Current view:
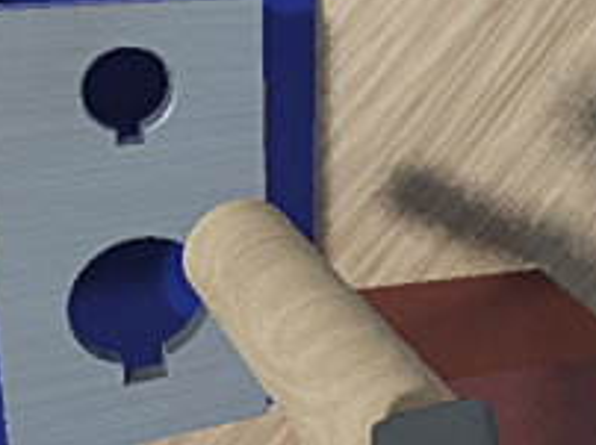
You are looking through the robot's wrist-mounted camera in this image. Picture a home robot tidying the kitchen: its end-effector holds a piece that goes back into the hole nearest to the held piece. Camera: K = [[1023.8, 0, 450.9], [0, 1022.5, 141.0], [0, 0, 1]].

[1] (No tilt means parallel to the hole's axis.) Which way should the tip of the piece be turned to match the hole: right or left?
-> Right
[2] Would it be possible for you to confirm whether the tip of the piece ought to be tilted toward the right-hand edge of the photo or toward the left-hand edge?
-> It ought to be tilted toward the right-hand edge.
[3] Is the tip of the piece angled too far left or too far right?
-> Too far left
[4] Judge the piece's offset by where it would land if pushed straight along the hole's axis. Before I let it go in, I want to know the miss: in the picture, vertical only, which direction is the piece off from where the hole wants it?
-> Down
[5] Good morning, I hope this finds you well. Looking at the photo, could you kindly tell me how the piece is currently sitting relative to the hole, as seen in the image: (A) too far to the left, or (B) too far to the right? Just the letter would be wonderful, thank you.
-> B
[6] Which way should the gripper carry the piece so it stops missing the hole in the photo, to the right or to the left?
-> It should carry it to the left.
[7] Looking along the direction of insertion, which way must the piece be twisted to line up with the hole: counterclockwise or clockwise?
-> clockwise
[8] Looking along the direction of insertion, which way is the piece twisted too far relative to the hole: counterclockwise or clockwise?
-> counterclockwise
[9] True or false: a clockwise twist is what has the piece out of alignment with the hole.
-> False
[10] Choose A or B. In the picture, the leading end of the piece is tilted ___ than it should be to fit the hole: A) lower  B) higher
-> B
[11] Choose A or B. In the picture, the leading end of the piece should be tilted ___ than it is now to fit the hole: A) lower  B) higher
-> A
